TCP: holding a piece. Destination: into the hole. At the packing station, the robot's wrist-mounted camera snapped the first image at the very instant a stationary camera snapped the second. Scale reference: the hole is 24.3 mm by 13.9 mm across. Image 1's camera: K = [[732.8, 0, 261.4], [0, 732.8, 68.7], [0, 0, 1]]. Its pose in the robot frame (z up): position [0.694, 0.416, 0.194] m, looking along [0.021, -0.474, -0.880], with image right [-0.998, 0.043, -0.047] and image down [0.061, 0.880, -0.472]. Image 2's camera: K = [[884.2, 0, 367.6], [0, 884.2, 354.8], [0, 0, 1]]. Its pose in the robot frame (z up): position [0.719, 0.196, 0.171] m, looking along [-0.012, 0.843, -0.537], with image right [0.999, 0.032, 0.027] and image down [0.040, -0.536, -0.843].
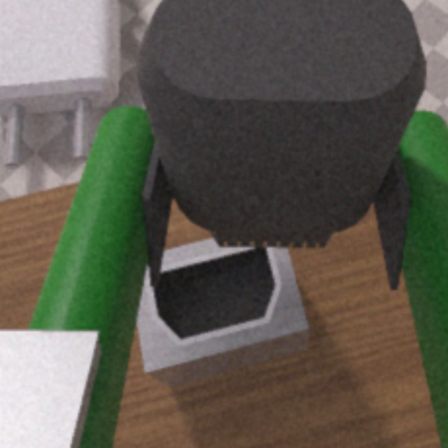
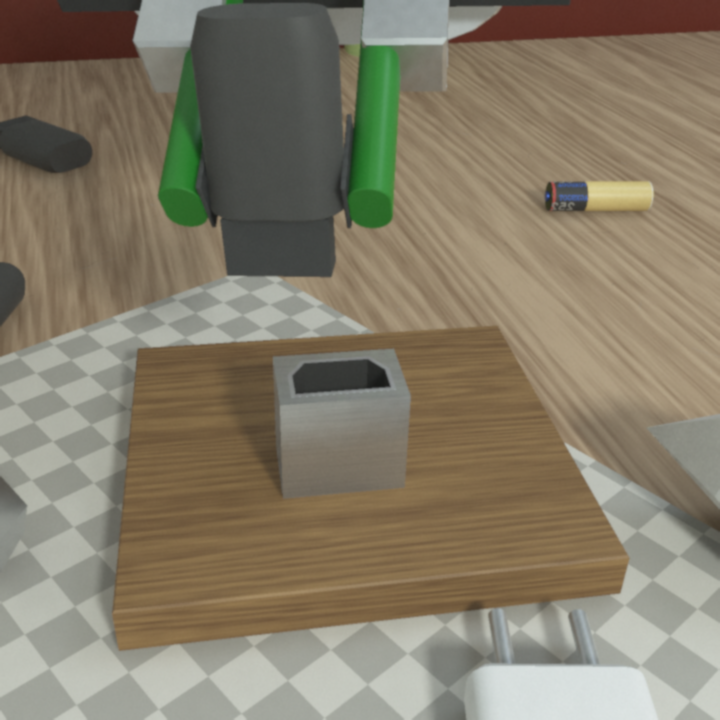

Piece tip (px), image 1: [271, 207]
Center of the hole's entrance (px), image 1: [215, 293]
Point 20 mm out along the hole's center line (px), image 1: [203, 270]
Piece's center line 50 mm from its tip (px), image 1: [281, 59]
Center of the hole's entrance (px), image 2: [339, 375]
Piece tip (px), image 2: [284, 263]
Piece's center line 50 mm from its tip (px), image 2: [264, 39]
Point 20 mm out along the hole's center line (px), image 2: [340, 307]
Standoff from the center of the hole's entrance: 34.6 mm
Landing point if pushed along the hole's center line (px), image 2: [287, 387]
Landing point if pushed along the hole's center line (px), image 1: [277, 258]

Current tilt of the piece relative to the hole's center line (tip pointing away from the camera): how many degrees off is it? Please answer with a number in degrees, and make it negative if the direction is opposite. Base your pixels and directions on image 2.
-1

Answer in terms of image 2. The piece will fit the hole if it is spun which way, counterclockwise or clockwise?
counterclockwise

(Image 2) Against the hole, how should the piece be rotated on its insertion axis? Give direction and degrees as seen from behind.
Anticlockwise 14°

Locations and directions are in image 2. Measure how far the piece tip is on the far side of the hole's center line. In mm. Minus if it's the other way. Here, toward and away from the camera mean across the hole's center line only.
-5.1

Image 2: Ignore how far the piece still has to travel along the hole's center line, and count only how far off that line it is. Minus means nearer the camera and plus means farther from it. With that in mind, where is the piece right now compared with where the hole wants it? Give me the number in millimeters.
-5.1 mm

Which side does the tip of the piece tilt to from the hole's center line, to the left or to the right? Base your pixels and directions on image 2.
Right

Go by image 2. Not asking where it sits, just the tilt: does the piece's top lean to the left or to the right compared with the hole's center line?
Left

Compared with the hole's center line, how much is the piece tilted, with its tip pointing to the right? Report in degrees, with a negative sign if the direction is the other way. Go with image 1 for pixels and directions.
-3

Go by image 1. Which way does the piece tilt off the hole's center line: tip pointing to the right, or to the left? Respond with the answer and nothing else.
Left
